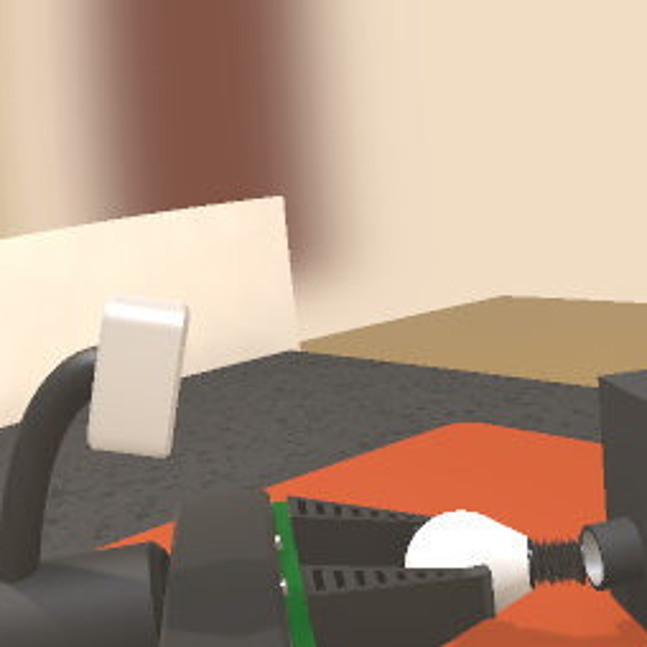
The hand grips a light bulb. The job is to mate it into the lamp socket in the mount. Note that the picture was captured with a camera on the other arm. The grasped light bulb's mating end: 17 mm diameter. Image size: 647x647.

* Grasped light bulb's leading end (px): (583, 559)
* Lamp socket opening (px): (592, 558)
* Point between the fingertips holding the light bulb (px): (473, 563)
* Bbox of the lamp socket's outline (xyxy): [582, 530, 602, 585]
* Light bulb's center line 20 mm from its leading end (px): (519, 564)
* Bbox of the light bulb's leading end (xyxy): [582, 535, 585, 584]
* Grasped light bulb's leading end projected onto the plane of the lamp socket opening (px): (597, 557)

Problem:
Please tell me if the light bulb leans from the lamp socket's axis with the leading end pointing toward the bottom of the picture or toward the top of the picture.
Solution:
Down

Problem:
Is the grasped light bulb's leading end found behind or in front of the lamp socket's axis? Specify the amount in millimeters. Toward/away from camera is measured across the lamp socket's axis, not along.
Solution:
Unclear from this view: probably between 11.0 mm in front and 1.0 mm behind. A closer look or another angle would help.

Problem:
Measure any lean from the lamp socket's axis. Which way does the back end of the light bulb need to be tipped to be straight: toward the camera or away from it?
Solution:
The back end needs to be tipped toward the camera.

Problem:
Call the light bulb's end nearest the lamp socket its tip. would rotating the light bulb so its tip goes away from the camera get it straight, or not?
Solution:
yes
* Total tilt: 18°
